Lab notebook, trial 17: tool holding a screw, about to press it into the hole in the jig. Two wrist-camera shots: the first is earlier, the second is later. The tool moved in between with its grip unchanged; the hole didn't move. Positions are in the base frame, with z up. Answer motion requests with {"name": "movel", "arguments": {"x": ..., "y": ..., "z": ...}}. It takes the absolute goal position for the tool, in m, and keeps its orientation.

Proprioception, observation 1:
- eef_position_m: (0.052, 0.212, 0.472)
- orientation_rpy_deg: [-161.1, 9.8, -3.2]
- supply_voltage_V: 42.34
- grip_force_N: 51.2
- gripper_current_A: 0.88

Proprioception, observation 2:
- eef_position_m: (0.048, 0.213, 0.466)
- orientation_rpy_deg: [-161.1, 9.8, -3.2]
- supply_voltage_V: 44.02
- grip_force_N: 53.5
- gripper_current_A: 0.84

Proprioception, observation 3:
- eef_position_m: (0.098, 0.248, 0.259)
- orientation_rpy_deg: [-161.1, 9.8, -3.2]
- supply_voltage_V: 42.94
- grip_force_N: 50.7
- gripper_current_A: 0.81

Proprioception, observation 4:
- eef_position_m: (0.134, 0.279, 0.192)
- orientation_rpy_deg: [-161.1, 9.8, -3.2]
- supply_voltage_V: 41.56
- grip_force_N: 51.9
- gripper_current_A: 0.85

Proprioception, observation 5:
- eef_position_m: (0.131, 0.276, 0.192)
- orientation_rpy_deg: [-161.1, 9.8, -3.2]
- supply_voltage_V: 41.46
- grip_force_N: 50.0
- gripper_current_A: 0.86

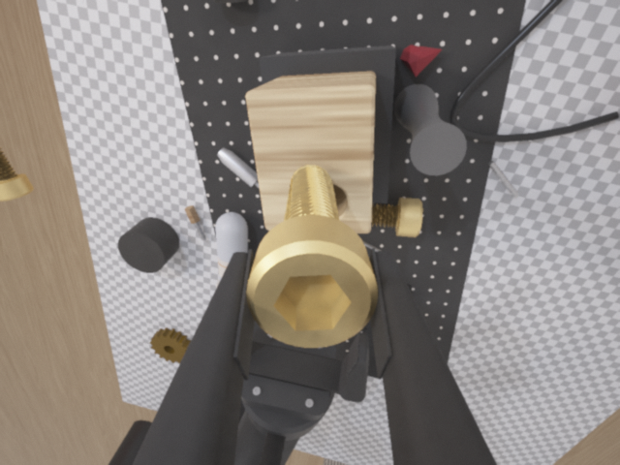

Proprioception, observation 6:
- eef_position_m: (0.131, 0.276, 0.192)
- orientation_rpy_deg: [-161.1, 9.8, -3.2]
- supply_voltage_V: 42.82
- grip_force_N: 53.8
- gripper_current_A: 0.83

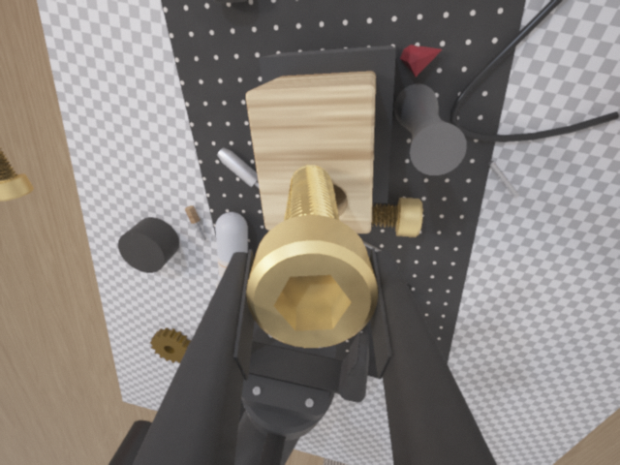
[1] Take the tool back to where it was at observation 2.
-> {"name": "movel", "arguments": {"x": 0.048, "y": 0.213, "z": 0.466}}
